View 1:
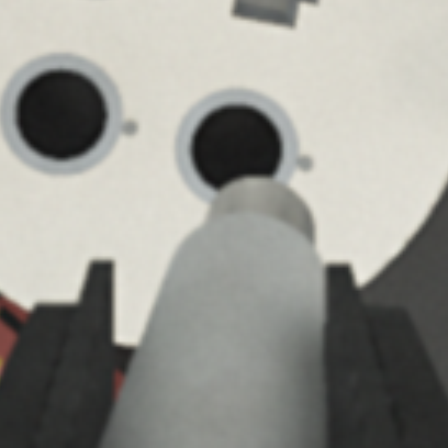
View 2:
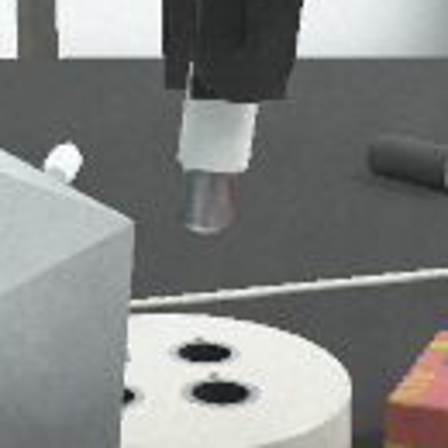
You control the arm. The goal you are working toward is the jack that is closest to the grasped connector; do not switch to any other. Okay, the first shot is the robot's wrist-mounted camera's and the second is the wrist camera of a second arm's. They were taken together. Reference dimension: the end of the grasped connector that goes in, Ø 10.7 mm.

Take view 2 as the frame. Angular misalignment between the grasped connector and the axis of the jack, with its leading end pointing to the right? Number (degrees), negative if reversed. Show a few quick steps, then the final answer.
Leading end at (203, 226)
20 mm back along its center line: (216, 132)
If it were straight, that would be at (203, 130)
The difference has a component of 13.5 px to the right
At about 5.07 px/mm, that's 13.5 / 5.07 = 2.7 mm
Its rear end leans asin(2.7 / 20) = 8° that way, so its leading end points to the left
Answer: -8
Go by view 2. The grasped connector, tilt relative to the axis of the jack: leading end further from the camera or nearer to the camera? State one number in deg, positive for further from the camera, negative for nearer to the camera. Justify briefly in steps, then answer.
If it were straight, the grasped connector would be seen about 75° from end-on
It's seen about 71° from end-on
Its rear end leans 75 - 71 = 4° nearer to the camera, so its leading end points further from the camera
Answer: +4
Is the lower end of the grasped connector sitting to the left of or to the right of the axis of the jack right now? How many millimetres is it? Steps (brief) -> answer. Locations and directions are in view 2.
Leading end at (203, 226), jack at (204, 352)
Gap along the axis ≈ 27.0 mm
Pushed straight in, it lands at (203, 349)
Its miss has a component of 0.8 px to the left
Scale that way ≈ 4.82 px/mm
Offset = 0.8 / 4.82 = 0.2 mm
Answer: Left, 0.2 mm
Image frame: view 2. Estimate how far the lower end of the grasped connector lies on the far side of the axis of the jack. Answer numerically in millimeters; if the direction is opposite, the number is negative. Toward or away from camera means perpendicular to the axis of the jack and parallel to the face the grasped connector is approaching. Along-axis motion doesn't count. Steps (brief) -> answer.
View 2: leading end at (203, 226), jack at (204, 352)
View 1: leading end at (260, 223), jack at (236, 149)
Let g be the gap along the axis, d the offset away from view 2's camera, and s the offset to the right in view 2
s ≈ -0.2 mm
In view 2 it looks 26.0 mm out along the axis: 0.93 g + 0.36 d = 26.0
In view 1 it looks 2.0 mm across the axis (right is positive): 0.93 d - 0.38 s = 2.0
Solving: g = 27.2 mm, d = 2.1 mm
Answer: +2.1
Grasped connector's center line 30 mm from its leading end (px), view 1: (225, 403)
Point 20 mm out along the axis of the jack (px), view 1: (238, 197)
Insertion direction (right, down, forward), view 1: [0.01, -0.07, 1.00]
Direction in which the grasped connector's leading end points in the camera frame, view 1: [0.12, -0.17, 0.98]
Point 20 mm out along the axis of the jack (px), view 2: (204, 262)
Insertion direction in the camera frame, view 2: [0.05, 0.96, 0.26]
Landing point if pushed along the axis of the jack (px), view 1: (253, 154)
